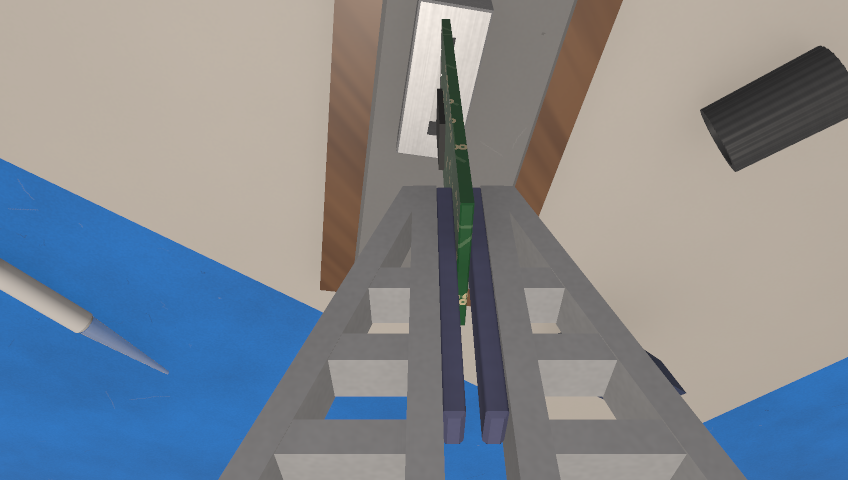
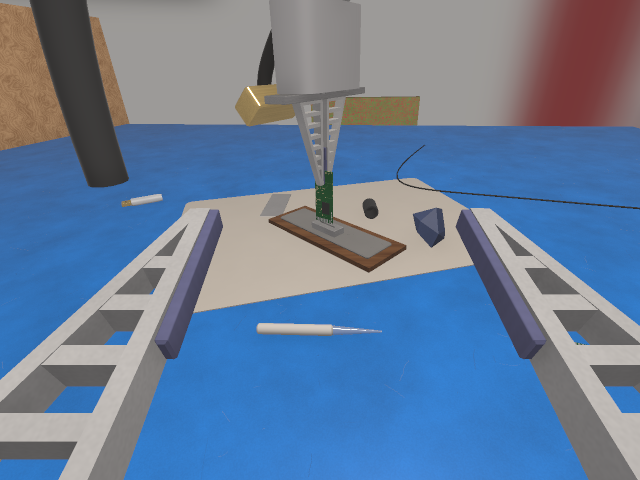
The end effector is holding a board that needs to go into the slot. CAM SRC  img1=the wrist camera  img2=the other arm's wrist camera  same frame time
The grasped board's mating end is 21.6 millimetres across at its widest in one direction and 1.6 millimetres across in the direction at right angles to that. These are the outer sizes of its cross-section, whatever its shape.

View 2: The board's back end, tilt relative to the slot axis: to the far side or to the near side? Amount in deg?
Far side, 1°

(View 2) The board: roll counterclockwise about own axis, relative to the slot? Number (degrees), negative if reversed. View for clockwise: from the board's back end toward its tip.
9

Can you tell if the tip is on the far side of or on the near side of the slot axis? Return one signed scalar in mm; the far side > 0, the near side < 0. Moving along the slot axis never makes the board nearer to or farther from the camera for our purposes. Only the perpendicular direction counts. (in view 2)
3

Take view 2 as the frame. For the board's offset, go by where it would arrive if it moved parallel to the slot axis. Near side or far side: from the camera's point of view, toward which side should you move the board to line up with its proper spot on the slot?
Near side
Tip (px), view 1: (444, 73)
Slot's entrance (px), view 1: (440, 89)
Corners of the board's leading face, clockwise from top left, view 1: (441, 18), (450, 18), (446, 121), (439, 121)
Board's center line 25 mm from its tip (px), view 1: (450, 141)
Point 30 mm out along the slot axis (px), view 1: (444, 174)
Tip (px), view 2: (324, 221)
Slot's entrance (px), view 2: (327, 224)
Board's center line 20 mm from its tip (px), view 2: (324, 204)
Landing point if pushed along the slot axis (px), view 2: (324, 223)
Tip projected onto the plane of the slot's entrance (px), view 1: (444, 69)
